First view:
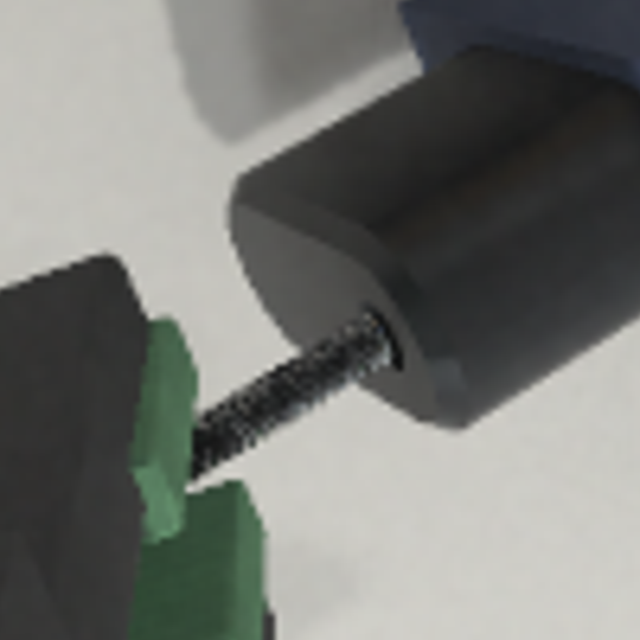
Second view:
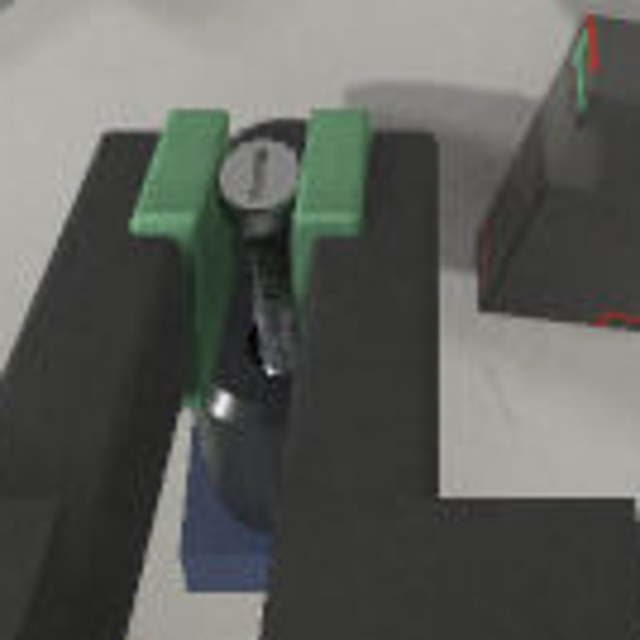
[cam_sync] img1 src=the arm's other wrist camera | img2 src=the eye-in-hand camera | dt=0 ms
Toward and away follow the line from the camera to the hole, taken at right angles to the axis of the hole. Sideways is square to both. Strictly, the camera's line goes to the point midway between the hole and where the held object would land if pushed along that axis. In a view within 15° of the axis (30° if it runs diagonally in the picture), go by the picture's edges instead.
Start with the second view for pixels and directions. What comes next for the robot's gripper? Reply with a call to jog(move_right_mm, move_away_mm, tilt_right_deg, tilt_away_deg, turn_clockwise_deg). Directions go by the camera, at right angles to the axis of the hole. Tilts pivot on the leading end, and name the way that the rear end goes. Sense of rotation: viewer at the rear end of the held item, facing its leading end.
jog(-0.7, 2.4, 0, 0, 0)
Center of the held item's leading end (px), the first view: x=377, y=337
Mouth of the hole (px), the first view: x=382, y=335
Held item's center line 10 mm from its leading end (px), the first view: x=258, y=410
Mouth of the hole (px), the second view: x=273, y=342
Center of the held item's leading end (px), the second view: x=282, y=357
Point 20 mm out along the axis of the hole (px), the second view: x=259, y=230
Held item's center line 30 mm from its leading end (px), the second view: x=260, y=181
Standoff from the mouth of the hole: 0.0011 m
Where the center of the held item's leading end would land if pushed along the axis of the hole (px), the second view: x=283, y=363
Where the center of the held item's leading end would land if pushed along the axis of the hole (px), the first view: x=390, y=329
